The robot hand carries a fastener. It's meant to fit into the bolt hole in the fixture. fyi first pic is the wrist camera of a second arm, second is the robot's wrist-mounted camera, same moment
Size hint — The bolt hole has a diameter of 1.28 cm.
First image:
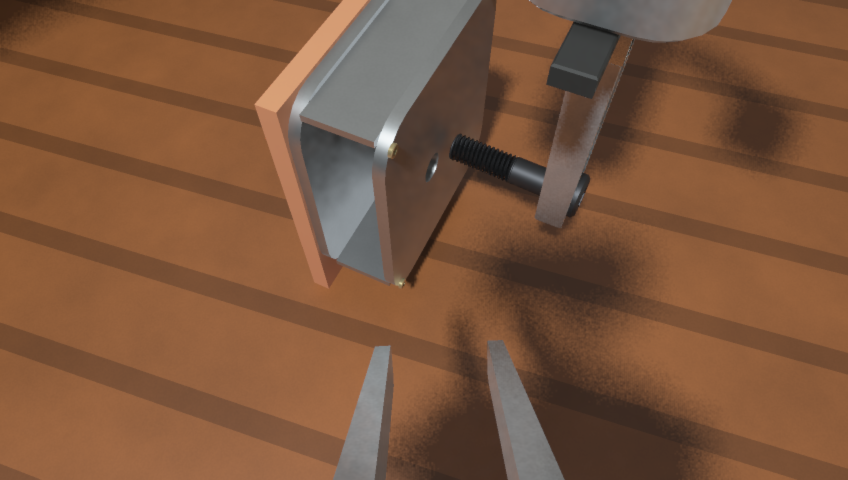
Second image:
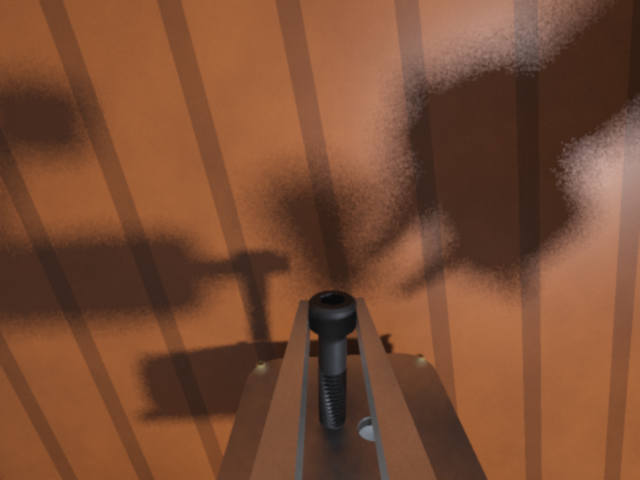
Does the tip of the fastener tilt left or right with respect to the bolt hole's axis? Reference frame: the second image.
Left

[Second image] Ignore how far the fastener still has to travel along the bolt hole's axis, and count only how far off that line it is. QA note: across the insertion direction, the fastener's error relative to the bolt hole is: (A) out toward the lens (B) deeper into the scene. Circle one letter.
B

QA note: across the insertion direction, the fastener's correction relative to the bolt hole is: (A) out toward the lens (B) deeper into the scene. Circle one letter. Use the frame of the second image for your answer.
A
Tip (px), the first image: (454, 146)
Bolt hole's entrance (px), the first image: (432, 167)
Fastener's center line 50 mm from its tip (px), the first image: (564, 190)
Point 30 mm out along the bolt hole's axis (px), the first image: (500, 192)
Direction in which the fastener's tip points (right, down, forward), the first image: [-0.88, -0.40, 0.25]
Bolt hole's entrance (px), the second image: (372, 428)
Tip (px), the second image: (332, 419)
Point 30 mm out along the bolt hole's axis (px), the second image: (371, 369)
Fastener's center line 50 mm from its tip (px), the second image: (332, 316)
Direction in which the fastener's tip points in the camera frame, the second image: [0.01, 0.95, 0.30]
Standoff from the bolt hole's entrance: 2.8 mm
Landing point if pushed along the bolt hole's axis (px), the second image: (332, 424)
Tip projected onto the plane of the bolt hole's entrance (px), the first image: (448, 143)

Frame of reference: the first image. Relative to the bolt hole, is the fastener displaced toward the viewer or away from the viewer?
Away from the viewer

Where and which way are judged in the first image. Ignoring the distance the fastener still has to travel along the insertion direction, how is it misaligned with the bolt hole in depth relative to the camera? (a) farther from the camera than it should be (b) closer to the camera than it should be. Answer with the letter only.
a

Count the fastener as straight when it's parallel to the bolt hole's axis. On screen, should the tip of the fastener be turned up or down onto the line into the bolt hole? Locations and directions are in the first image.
down
